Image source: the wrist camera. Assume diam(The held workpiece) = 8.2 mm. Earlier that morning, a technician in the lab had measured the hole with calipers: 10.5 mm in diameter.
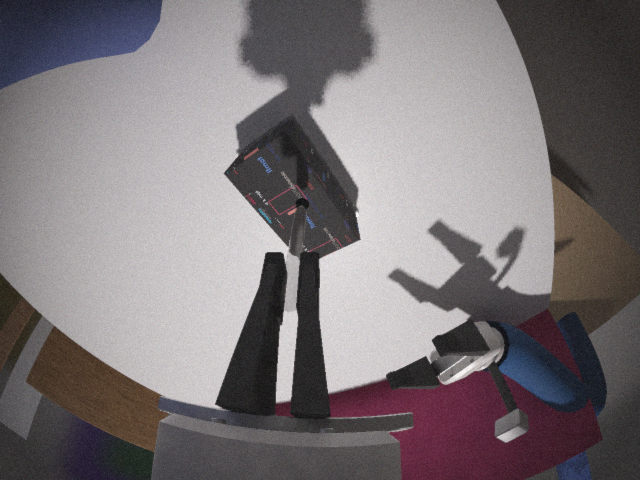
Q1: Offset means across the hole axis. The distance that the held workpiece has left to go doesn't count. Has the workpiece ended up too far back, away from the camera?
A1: No
